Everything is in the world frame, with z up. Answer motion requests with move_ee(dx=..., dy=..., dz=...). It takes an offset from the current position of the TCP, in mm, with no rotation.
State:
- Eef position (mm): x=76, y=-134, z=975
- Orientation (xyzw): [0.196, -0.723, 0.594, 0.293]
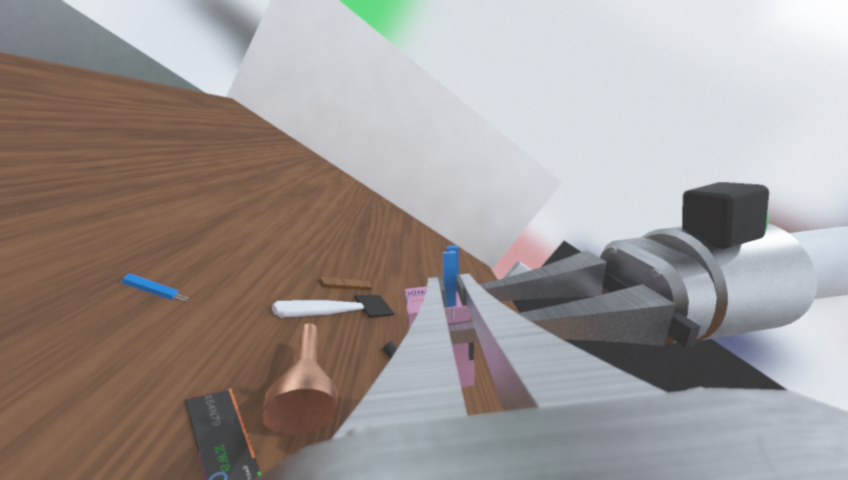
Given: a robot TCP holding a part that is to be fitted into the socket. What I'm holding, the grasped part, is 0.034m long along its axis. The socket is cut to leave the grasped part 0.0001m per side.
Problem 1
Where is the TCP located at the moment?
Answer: x=76, y=-134, z=975

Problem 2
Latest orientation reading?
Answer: [0.196, -0.723, 0.594, 0.293]

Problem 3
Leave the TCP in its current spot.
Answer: move_ee(dx=0, dy=0, dz=0)
